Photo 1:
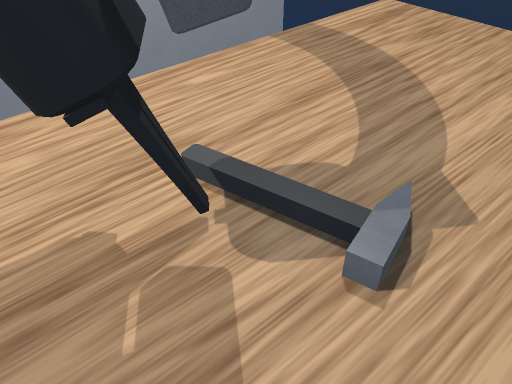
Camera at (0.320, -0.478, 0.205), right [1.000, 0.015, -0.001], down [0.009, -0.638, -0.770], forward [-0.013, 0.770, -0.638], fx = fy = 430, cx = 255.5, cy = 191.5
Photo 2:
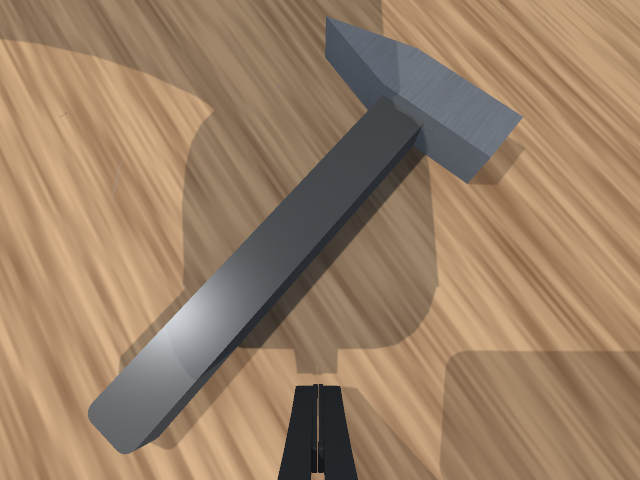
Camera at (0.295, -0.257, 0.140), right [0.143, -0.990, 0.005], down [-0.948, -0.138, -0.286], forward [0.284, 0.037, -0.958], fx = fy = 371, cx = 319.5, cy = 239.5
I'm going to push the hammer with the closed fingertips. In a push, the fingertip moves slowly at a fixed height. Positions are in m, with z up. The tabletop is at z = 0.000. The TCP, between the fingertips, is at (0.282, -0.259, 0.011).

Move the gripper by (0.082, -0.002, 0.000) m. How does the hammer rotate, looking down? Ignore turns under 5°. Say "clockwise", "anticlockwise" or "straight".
clockwise

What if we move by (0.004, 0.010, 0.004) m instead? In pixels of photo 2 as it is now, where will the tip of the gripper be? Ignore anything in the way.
(289, 375)

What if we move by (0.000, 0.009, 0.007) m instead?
(289, 391)
